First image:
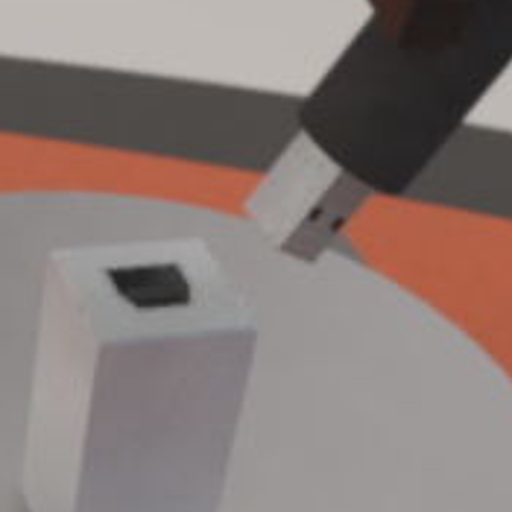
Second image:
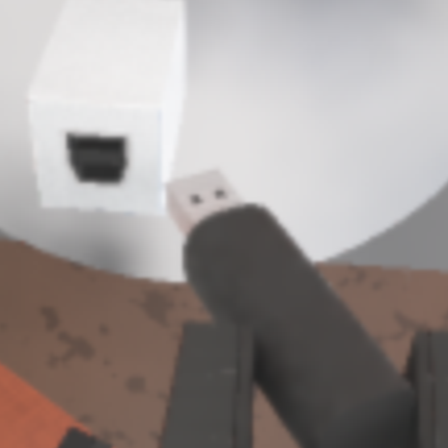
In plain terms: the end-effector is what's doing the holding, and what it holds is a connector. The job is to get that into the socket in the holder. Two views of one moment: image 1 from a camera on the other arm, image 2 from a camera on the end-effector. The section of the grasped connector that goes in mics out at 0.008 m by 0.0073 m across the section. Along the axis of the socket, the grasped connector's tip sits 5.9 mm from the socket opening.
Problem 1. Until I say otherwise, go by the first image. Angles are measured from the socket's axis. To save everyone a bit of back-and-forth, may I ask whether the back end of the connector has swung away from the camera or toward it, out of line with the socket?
Away
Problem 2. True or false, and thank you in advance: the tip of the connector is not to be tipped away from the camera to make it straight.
False
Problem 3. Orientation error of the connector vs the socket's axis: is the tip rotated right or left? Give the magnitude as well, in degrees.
left, 26 degrees
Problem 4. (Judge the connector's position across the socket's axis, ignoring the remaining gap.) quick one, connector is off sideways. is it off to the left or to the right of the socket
to the right
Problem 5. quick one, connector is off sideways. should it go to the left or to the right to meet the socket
to the left
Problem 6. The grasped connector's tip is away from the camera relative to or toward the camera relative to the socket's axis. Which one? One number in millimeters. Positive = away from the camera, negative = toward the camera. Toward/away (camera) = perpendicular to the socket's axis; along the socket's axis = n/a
+5.6
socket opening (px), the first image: (152, 286)
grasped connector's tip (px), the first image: (280, 238)
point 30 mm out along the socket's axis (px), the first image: (192, 41)
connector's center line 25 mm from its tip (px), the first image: (421, 63)
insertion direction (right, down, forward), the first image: [-0.08, 0.71, 0.70]
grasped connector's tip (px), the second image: (191, 196)
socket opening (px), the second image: (98, 160)
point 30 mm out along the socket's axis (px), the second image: (61, 290)
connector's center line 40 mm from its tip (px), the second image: (330, 384)
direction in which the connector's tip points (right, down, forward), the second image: [-0.46, -0.69, 0.56]
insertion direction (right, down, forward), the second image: [0.01, -0.72, 0.69]
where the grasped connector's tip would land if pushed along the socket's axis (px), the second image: (194, 173)
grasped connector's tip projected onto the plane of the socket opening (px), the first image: (270, 281)
